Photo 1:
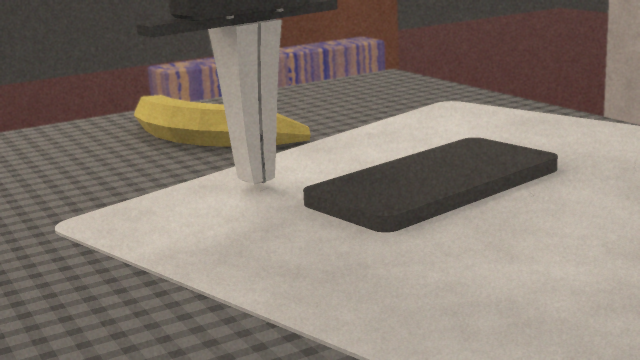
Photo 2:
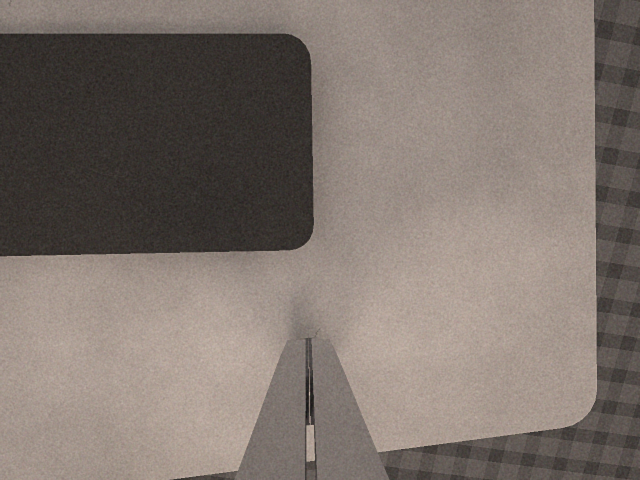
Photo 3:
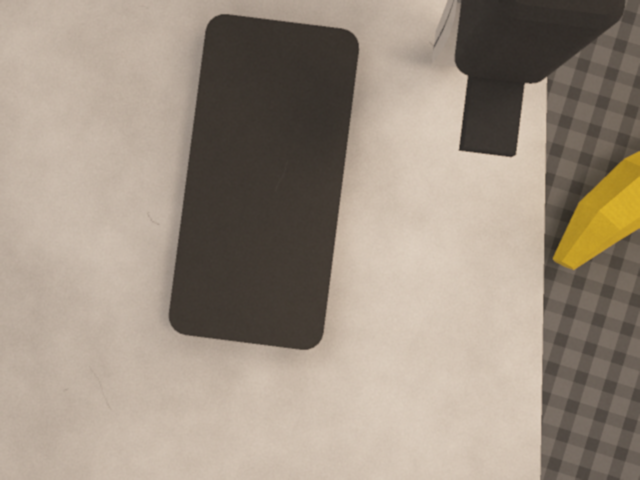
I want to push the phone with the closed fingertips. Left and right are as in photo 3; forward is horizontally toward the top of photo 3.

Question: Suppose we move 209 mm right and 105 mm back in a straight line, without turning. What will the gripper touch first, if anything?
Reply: The banana
